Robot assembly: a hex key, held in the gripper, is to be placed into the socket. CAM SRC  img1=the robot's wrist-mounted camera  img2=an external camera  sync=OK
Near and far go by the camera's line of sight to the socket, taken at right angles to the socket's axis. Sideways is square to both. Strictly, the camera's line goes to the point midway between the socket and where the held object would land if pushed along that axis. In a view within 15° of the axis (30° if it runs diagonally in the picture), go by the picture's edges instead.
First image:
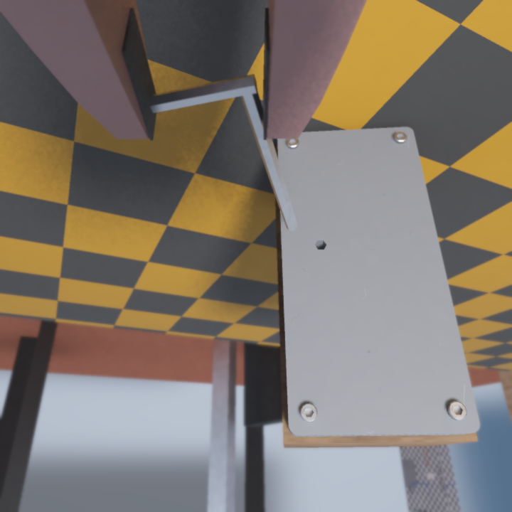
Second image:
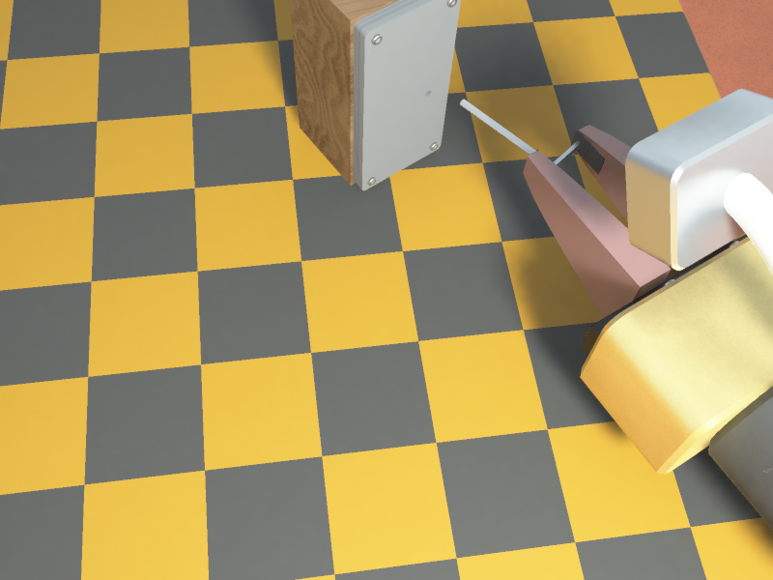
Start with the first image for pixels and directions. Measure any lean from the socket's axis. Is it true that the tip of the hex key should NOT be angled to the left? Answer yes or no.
no
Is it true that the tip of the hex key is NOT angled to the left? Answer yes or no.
yes
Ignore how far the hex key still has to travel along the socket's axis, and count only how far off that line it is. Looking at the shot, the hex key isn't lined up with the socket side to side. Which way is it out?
Left
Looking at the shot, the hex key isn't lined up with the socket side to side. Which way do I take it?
Right
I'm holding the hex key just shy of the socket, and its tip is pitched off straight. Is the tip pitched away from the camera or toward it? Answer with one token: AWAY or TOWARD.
AWAY
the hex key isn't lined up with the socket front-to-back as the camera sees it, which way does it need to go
back, away from the camera
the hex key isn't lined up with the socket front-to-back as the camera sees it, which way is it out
forward, toward the camera
